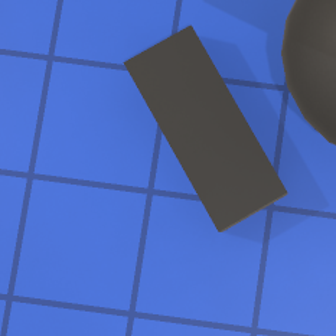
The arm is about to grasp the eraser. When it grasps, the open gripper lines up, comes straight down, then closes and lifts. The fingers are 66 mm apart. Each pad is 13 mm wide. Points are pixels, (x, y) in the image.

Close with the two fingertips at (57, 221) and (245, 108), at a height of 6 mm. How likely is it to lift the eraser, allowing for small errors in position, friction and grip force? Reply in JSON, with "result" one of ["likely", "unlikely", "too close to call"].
{"result": "too close to call"}
